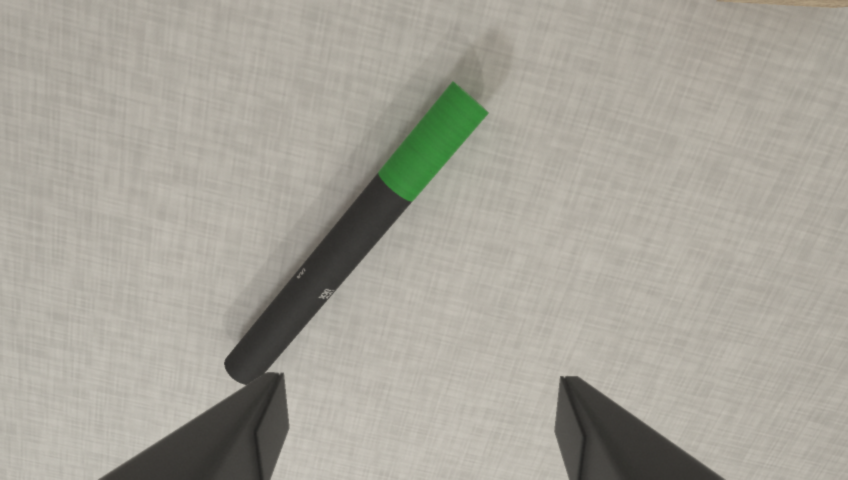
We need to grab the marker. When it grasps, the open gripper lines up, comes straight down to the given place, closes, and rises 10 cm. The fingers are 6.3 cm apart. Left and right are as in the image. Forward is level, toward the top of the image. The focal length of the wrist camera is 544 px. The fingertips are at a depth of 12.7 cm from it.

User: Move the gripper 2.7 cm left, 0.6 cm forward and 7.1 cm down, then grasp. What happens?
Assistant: The fingers miss it, and close on air.

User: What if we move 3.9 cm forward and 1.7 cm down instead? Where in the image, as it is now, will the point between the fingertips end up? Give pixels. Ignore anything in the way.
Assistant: (422, 222)

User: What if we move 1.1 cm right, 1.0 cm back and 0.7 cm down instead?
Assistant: (466, 417)

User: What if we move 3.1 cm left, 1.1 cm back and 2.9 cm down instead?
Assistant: (317, 370)

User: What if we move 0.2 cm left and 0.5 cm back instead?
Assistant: (413, 420)

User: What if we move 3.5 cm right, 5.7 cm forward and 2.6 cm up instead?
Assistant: (646, 200)

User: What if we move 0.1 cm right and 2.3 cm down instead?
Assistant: (427, 350)

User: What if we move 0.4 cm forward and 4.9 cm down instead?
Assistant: (424, 293)

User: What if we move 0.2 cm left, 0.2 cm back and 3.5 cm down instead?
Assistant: (416, 334)
